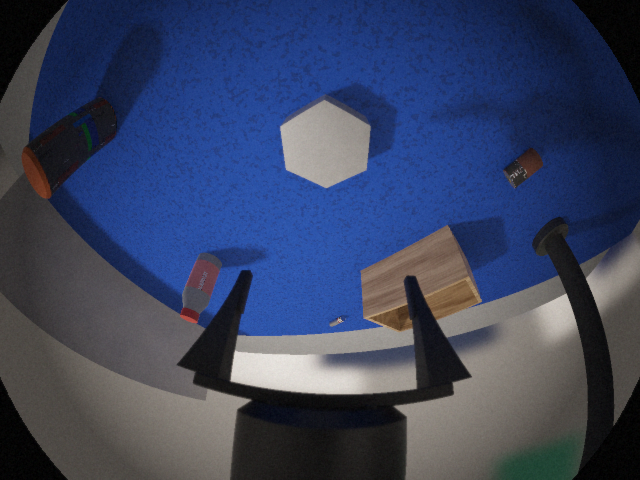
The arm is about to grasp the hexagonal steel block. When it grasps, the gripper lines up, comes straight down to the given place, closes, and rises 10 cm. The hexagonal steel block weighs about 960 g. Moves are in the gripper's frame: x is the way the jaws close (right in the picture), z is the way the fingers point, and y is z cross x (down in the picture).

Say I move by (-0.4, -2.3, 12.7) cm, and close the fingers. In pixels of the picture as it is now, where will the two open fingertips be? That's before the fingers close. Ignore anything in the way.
(281, 139) and (373, 140)

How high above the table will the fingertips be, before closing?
0.8 cm

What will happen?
It's held firmly, and lifts cleanly.

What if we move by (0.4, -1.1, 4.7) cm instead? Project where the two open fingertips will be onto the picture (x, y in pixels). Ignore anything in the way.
(272, 202) and (399, 206)

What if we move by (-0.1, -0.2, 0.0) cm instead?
(249, 270) and (403, 275)

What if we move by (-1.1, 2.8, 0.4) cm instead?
(249, 289) and (375, 295)

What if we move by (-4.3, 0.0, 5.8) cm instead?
(220, 205) and (328, 205)

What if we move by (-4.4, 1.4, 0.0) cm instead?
(197, 279) and (323, 289)

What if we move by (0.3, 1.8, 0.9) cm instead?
(266, 276) and (397, 280)

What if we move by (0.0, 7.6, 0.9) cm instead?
(278, 311) and (375, 315)

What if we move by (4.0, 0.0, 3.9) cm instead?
(328, 224) and (445, 229)
